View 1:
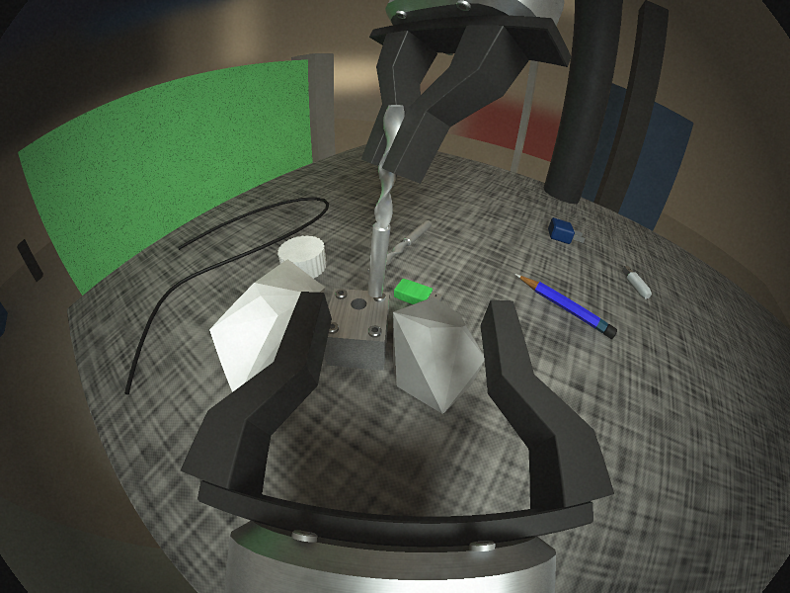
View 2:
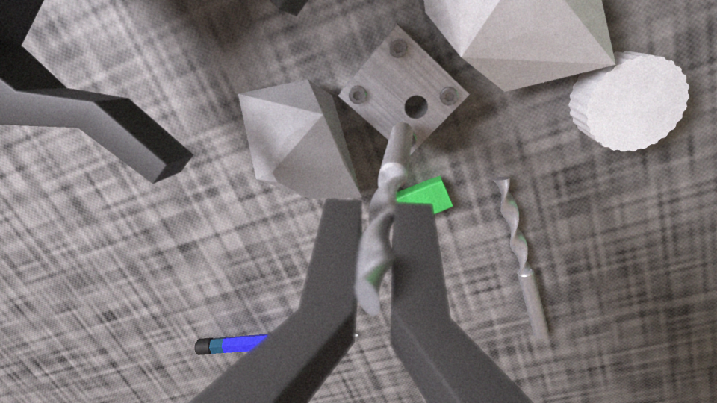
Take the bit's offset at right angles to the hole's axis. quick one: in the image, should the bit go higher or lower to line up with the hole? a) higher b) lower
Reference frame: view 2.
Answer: a
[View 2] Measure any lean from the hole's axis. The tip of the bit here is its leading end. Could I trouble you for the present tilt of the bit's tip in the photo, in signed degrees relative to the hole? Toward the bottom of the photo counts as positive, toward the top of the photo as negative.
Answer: -1.7°
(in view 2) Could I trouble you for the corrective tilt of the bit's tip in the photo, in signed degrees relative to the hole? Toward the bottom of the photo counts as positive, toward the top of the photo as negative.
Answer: +1.7°
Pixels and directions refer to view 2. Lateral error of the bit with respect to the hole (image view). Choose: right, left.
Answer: Left
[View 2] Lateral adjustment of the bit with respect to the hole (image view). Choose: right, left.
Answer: Right
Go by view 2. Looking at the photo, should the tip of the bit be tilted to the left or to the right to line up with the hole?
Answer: To the left.
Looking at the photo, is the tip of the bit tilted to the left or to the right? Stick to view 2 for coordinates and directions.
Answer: To the right.
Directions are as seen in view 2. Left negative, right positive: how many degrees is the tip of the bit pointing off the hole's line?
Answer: 4.4°
